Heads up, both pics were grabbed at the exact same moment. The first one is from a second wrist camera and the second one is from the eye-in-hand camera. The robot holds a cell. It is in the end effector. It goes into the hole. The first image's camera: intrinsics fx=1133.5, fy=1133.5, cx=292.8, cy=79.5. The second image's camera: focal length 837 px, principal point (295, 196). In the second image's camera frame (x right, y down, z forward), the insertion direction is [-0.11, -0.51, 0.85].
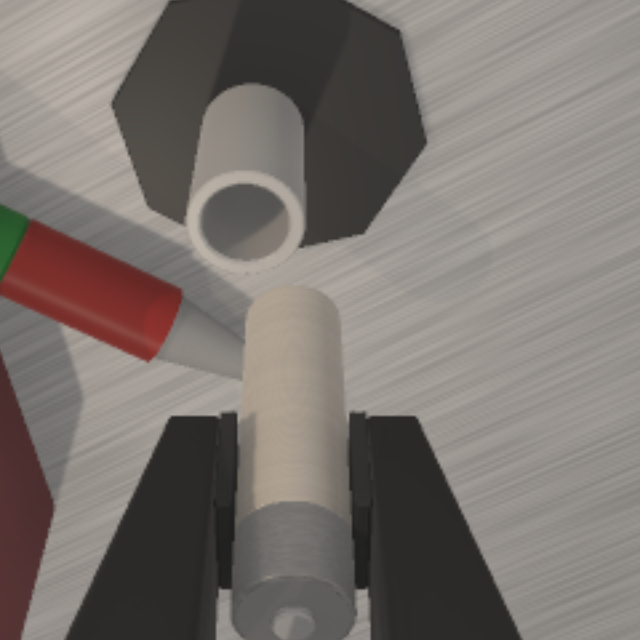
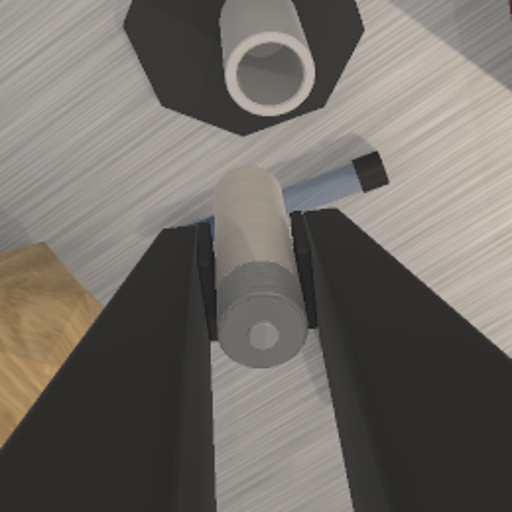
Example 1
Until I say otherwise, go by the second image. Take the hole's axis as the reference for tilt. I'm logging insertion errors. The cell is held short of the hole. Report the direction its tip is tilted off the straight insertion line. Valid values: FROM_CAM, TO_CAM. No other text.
FROM_CAM

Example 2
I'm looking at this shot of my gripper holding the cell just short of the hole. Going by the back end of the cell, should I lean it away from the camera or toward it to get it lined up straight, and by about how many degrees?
Away from the camera, 5°

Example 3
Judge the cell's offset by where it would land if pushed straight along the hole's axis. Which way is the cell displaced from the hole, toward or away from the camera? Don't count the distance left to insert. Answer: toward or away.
away

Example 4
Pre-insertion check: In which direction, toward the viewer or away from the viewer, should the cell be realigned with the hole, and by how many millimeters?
Toward the viewer, 8.1 mm
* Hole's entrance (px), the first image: (245, 224)
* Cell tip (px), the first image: (293, 320)
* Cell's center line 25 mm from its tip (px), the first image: (293, 447)
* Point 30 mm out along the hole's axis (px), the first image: (237, 318)
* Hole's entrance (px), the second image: (270, 75)
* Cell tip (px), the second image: (247, 196)
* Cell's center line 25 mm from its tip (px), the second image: (254, 254)
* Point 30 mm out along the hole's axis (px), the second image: (281, 128)
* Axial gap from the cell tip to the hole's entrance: 42.5 mm
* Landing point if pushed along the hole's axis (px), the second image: (237, 111)
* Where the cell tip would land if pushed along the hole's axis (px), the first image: (293, 184)

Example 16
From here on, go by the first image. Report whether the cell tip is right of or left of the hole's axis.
Right

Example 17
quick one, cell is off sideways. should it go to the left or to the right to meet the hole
to the left
